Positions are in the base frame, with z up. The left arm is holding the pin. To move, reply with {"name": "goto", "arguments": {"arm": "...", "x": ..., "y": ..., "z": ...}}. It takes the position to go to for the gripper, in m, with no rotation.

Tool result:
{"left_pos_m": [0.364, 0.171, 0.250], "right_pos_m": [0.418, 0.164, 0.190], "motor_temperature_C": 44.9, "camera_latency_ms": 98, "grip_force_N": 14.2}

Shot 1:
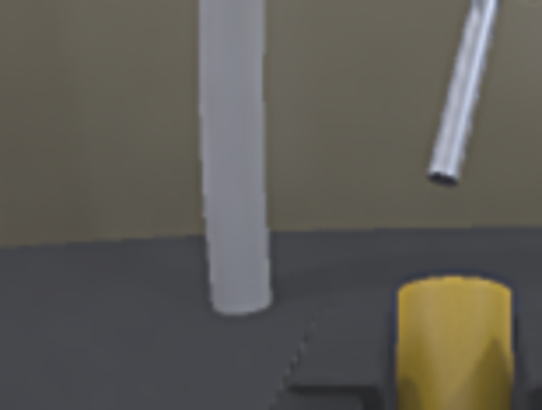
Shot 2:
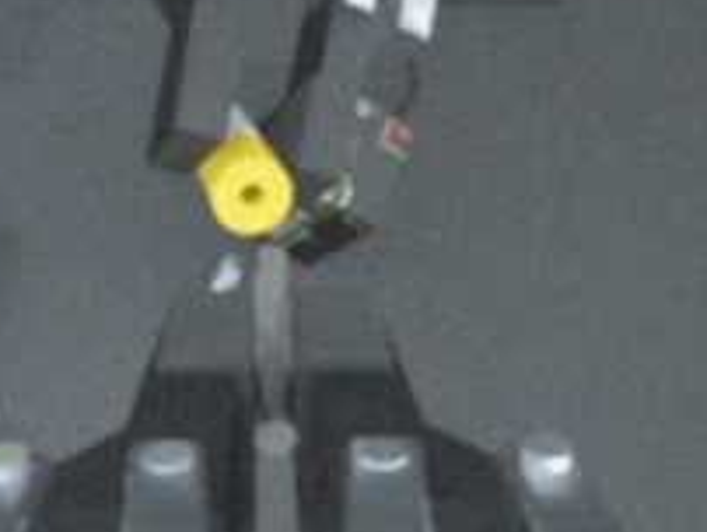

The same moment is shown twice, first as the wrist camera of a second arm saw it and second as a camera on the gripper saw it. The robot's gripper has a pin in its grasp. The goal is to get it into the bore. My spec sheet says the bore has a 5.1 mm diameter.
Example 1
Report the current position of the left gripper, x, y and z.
[0.364, 0.171, 0.250]

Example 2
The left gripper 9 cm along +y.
{"name": "goto", "arguments": {"arm": "left", "x": 0.364, "y": 0.261, "z": 0.250}}
